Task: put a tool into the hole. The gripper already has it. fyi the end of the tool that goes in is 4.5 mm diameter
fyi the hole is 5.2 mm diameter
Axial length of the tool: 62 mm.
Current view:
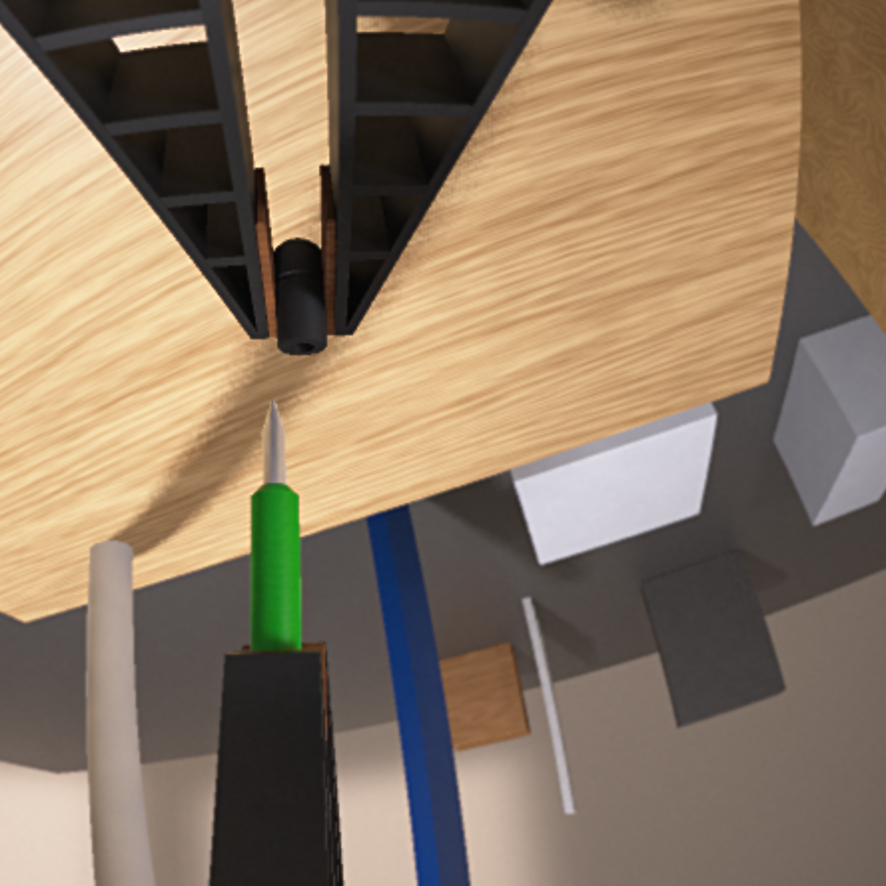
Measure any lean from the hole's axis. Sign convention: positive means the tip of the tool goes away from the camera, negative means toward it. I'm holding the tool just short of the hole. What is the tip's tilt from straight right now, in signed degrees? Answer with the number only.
8

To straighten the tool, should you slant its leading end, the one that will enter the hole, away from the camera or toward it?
toward

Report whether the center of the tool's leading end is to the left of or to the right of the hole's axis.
Left

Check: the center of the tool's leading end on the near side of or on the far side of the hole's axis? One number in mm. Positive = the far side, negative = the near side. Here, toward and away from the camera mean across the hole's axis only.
1
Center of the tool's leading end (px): (273, 400)
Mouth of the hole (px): (302, 347)
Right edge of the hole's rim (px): (315, 347)
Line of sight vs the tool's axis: 65 deg
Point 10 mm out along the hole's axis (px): (304, 394)
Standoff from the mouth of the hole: 11 mm
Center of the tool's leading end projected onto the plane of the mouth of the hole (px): (271, 349)
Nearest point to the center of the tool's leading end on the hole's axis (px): (304, 398)
